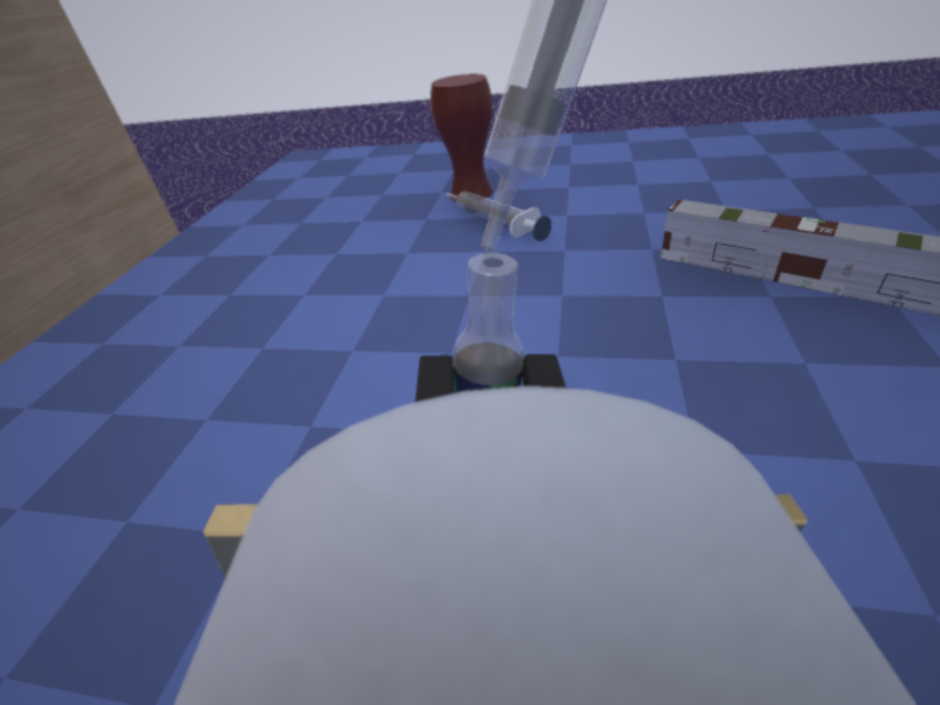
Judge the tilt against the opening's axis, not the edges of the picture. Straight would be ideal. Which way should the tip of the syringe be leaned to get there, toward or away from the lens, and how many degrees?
Away from the lens, 13°

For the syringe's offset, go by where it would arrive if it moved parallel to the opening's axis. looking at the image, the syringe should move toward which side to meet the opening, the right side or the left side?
the right side

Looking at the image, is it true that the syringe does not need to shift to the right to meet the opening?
No

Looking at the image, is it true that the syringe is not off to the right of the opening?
Yes

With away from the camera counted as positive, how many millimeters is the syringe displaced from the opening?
3 mm

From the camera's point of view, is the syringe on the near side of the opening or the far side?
The far side.

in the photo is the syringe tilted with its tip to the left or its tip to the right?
left

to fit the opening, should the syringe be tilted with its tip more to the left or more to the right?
right
